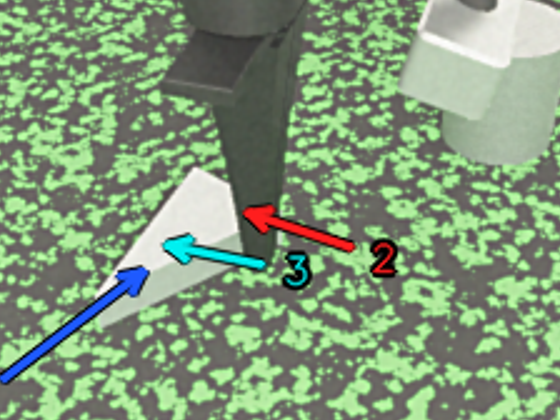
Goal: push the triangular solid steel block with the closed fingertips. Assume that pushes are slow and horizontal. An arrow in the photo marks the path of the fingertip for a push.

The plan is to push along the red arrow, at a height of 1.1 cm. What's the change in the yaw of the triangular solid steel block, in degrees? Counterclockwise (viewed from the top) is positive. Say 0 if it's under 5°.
17

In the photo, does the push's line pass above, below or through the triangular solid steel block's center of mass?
Above it

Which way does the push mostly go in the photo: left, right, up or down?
left

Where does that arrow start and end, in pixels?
From (350, 247) to (248, 213)
